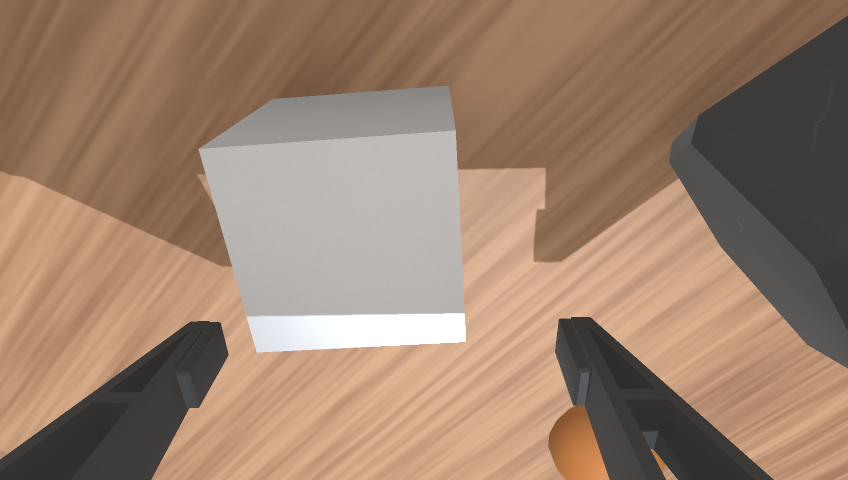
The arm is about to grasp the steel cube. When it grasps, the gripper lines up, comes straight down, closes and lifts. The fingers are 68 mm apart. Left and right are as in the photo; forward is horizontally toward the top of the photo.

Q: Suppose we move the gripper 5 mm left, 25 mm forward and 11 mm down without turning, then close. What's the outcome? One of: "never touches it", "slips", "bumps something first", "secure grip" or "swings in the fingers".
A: secure grip

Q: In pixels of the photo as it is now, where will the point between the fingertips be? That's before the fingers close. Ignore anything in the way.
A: (363, 201)

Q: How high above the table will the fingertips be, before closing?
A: 13 mm
